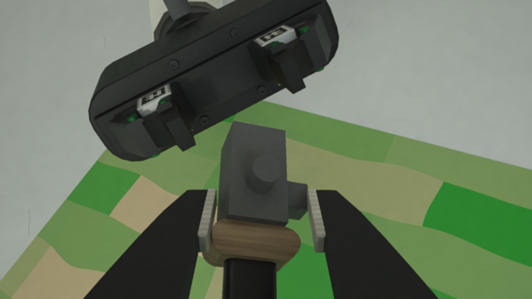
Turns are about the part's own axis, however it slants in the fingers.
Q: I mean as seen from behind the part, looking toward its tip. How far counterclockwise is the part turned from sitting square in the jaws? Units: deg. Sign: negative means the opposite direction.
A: -17
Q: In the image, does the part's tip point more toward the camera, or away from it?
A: away
